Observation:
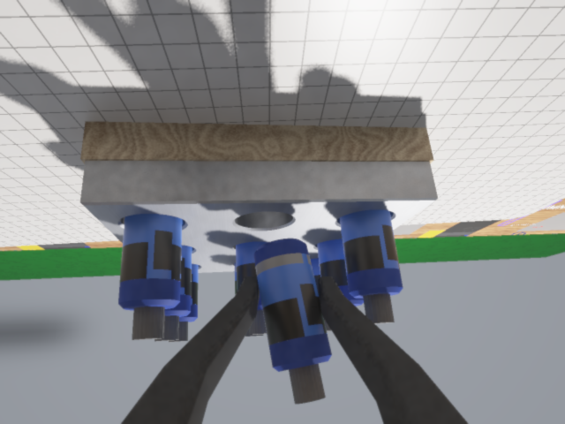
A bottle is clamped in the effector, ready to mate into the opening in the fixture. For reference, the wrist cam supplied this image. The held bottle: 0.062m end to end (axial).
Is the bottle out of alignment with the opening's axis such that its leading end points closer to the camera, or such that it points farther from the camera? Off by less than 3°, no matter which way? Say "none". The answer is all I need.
farther
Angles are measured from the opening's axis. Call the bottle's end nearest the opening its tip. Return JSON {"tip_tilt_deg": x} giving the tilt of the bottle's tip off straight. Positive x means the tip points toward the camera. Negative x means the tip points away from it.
{"tip_tilt_deg": -4}
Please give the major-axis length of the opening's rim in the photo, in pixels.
59
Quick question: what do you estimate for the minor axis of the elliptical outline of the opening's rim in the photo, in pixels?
18
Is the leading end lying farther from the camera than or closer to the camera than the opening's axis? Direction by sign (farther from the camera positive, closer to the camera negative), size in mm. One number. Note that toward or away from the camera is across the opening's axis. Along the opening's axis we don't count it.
-2.8
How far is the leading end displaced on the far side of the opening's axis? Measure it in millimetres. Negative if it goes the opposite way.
-2.8
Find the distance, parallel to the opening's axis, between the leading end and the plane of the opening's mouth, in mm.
12.6 mm
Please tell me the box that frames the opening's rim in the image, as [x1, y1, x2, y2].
[234, 212, 293, 230]
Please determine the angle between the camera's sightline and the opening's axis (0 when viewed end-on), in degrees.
72
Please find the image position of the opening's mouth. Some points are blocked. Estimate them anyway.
(264,222)
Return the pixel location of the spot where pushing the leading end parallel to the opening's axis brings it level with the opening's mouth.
(277,219)
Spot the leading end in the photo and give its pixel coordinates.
(279,246)
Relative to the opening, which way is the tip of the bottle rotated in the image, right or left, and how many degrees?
Left, 7 degrees
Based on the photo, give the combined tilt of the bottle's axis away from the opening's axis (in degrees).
8
